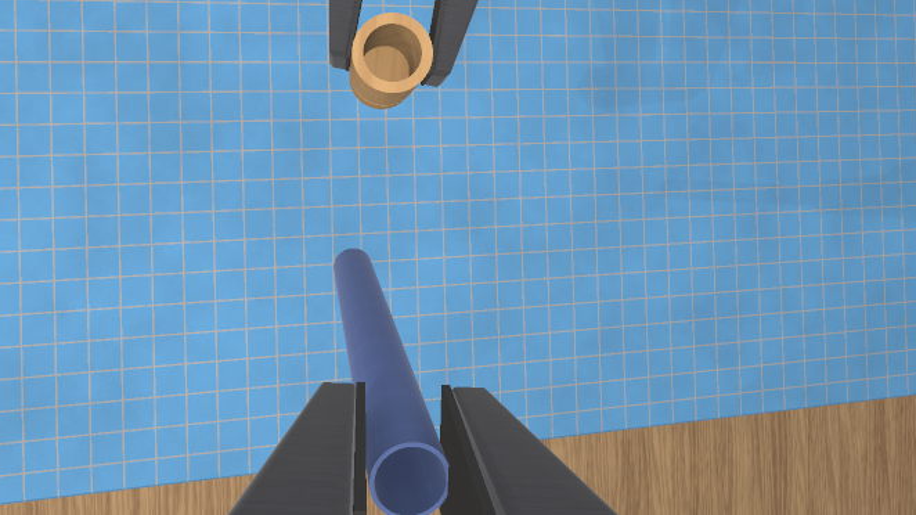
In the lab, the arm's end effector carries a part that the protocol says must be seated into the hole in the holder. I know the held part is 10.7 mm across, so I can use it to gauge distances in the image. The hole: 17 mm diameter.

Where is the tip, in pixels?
[352, 266]

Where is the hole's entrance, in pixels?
[392, 52]

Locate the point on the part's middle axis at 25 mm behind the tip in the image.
[361, 299]

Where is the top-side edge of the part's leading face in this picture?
[352, 248]

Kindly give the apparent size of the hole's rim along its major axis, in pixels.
59

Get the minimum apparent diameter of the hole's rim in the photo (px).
58

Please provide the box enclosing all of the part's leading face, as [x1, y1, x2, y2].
[333, 248, 371, 285]

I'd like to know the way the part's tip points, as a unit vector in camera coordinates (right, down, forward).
[-0.09, -0.10, 0.99]

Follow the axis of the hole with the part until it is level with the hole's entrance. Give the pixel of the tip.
[352, 265]

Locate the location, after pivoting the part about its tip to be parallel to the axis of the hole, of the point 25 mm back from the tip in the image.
[355, 283]

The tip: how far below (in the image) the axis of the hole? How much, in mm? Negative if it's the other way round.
60.8

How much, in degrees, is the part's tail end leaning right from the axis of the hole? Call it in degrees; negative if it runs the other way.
3

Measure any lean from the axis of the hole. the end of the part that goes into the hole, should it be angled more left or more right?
right

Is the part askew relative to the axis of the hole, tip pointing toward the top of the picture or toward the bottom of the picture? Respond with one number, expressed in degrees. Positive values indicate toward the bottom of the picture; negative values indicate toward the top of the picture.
-9

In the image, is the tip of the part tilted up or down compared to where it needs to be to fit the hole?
up
